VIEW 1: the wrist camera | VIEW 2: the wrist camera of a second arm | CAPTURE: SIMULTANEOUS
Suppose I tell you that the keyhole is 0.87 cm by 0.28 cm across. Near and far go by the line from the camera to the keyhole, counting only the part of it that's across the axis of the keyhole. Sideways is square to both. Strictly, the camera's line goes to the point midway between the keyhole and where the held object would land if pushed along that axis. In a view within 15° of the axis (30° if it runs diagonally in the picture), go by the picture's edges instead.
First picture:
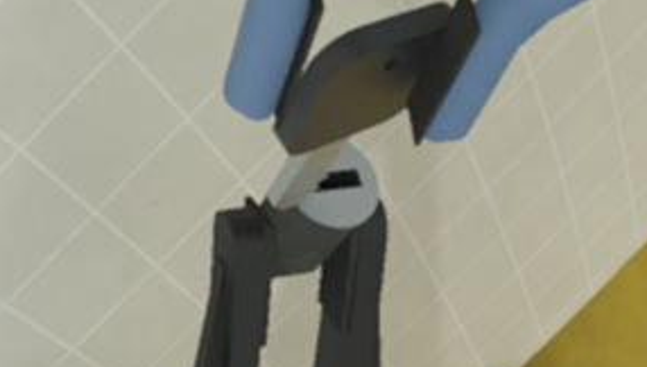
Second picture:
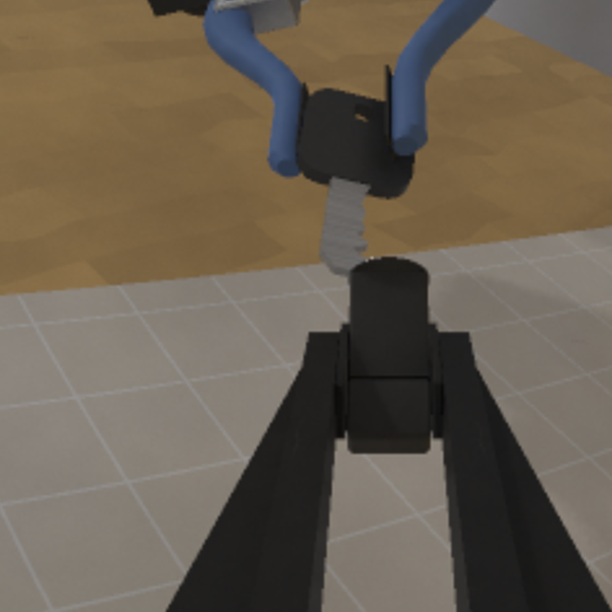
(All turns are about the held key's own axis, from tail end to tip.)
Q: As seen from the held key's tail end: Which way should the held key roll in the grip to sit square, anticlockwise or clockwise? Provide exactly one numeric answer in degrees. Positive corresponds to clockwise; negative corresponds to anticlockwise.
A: 30

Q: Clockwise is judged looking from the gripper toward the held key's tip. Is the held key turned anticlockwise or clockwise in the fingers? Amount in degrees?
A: 30° anticlockwise
